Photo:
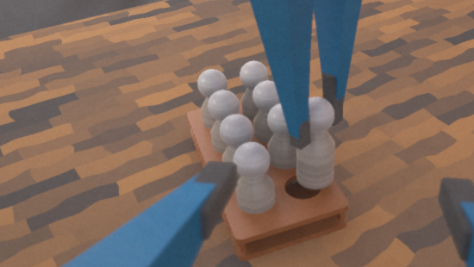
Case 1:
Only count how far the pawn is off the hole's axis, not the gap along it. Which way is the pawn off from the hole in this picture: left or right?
right
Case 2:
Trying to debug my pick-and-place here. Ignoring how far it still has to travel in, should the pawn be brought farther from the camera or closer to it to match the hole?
Closer
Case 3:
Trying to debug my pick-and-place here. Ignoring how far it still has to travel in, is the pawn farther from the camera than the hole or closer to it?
Farther
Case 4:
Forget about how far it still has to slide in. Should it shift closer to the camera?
Yes
